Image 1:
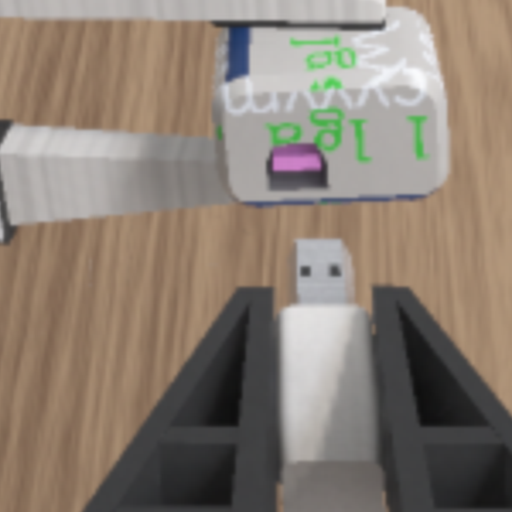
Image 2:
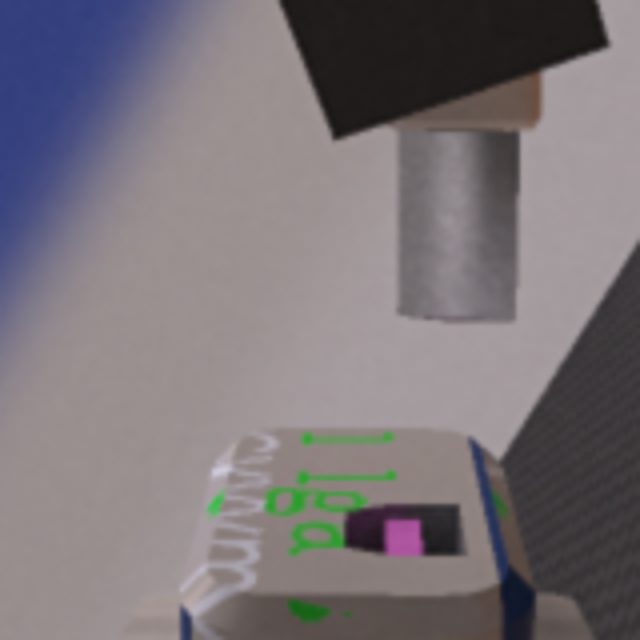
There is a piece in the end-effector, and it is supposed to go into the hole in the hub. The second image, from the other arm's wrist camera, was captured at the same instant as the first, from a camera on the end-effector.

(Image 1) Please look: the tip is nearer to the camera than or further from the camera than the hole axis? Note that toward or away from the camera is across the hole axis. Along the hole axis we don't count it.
Further

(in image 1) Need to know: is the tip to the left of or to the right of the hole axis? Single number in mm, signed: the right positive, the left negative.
2.4

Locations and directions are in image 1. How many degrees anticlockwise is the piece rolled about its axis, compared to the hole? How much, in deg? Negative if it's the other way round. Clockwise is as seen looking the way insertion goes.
-2
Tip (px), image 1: (319, 261)
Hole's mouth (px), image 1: (296, 167)
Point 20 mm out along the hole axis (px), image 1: (300, 276)
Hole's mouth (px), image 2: (404, 529)
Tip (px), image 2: (454, 306)
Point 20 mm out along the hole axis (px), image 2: (406, 221)
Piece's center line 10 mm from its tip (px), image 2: (456, 151)
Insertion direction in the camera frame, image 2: [0.00, 0.99, 0.15]
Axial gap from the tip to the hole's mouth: 14.0 mm
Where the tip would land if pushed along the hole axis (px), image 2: (451, 515)
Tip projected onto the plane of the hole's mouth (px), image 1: (315, 185)
